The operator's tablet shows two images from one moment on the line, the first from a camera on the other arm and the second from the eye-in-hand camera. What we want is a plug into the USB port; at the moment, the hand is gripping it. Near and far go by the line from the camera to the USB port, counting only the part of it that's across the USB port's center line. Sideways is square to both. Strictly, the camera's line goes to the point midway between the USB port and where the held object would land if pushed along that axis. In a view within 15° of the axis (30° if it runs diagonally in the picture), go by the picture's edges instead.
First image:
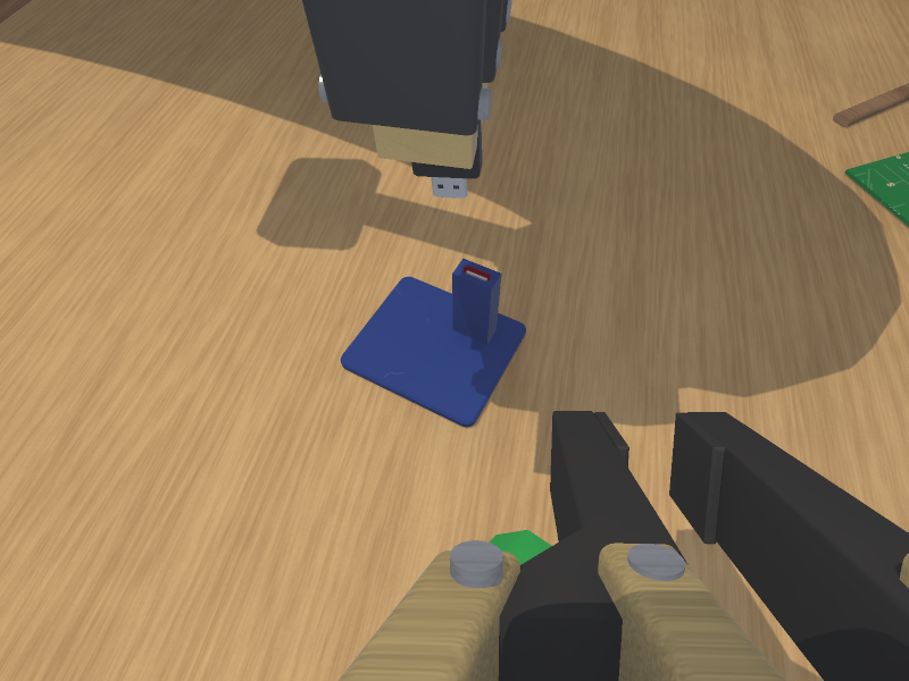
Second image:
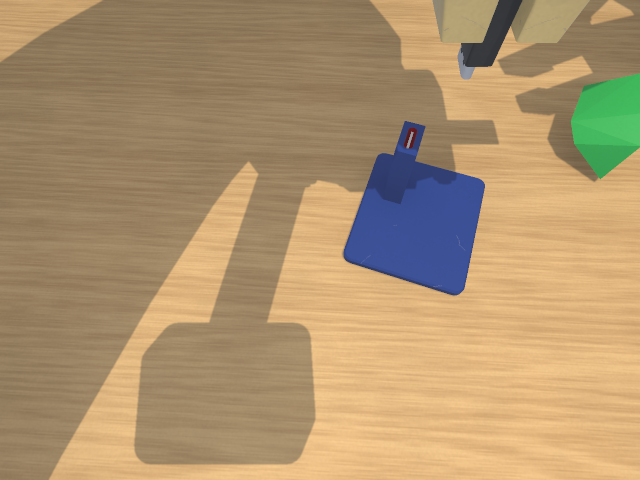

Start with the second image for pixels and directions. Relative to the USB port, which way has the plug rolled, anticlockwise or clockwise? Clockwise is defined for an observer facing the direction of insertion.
Anticlockwise
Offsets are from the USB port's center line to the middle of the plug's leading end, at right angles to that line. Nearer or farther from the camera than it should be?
nearer
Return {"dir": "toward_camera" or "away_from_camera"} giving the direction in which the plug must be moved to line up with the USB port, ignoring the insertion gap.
{"dir": "away_from_camera"}
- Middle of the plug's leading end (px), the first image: [450, 194]
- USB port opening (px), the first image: [476, 273]
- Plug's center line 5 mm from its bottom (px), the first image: [448, 177]
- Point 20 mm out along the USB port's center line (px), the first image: [479, 222]
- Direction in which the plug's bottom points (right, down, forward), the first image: [0.07, 0.59, 0.80]
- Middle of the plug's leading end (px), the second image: [463, 66]
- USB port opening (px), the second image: [410, 137]
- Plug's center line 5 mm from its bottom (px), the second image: [470, 49]
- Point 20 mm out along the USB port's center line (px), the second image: [425, 89]
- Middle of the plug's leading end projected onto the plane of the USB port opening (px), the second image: [430, 154]
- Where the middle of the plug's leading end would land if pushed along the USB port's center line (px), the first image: [451, 285]
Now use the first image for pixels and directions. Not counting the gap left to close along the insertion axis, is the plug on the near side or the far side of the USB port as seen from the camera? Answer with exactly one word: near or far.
near
